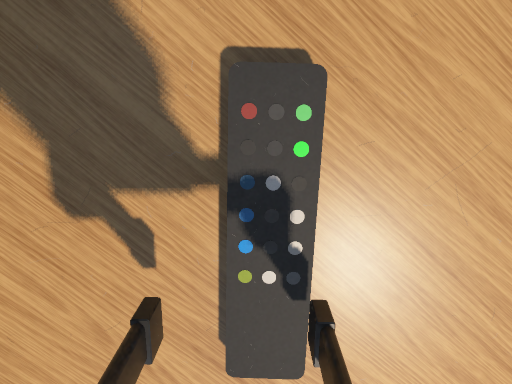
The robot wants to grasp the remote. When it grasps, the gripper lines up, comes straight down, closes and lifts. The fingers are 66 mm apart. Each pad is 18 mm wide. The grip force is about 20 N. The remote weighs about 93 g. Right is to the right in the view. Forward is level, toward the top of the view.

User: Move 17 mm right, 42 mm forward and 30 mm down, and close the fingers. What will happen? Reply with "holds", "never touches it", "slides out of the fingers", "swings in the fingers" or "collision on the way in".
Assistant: holds

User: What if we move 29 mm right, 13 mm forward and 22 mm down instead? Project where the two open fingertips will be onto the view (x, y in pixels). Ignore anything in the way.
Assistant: (229, 269) and (360, 270)

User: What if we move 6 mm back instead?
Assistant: (163, 330) and (308, 332)

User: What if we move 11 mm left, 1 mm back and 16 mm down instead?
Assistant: (148, 299) and (281, 301)

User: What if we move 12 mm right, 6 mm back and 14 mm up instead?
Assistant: (182, 352) and (342, 355)

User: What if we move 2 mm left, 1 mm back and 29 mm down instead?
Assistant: (173, 286) and (296, 288)

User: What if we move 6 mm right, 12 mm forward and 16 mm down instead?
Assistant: (181, 276) and (316, 278)
